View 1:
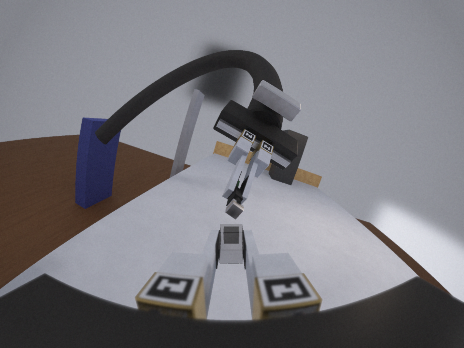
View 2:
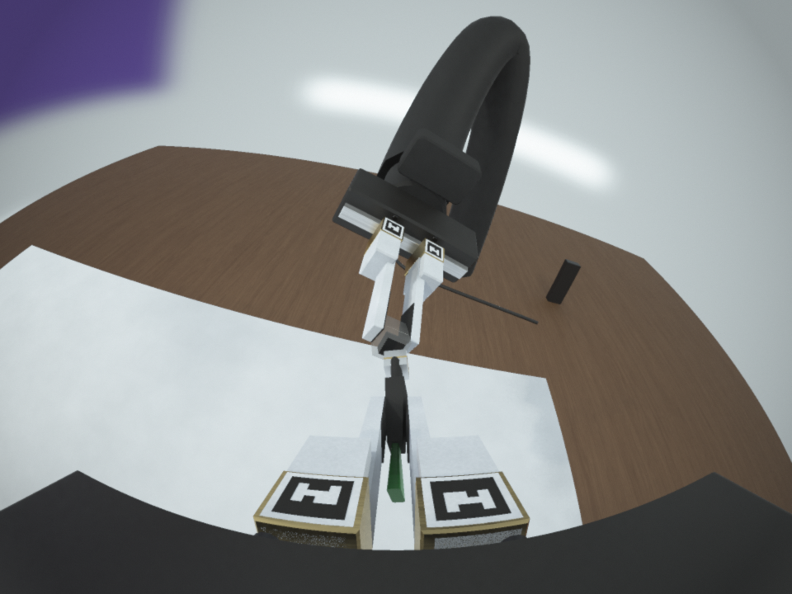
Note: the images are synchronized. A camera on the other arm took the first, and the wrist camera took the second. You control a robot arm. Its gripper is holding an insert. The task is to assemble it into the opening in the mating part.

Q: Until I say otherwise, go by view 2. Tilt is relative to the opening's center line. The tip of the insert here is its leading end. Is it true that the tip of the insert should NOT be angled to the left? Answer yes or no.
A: no
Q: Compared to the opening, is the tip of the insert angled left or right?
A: Right.
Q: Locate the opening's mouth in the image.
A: (392, 349)
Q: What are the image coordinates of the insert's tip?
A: (396, 357)
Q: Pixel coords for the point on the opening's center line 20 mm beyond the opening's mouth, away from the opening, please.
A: (396, 370)
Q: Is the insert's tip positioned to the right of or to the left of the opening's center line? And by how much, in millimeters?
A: 1 mm right
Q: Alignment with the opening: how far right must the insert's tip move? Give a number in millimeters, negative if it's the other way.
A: -1
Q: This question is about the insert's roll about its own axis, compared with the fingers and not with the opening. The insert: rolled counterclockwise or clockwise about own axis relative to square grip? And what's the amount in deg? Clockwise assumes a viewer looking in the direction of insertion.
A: 7.4 degrees counterclockwise
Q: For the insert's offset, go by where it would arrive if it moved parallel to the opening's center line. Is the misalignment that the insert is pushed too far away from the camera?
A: No
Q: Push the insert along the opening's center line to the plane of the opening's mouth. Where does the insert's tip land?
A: (392, 340)
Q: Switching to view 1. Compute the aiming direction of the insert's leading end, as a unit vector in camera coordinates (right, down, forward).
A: [-0.01, 0.25, -0.97]
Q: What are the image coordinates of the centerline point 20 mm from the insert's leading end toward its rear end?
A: (234, 201)
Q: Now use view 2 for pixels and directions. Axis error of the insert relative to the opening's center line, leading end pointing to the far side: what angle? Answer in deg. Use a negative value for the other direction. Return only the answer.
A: -10.1
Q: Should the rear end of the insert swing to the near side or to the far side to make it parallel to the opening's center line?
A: Near side
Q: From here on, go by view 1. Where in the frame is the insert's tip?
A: (234, 211)
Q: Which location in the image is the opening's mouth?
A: (231, 231)
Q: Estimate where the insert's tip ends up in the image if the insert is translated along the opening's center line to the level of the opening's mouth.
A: (234, 226)
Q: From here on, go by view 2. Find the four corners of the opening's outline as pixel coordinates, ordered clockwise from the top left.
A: (387, 337), (405, 345), (396, 360), (378, 353)
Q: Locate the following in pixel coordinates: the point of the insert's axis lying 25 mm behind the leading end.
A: (396, 398)
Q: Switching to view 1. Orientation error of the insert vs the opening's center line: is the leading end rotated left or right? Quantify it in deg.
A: 0.6 degrees left
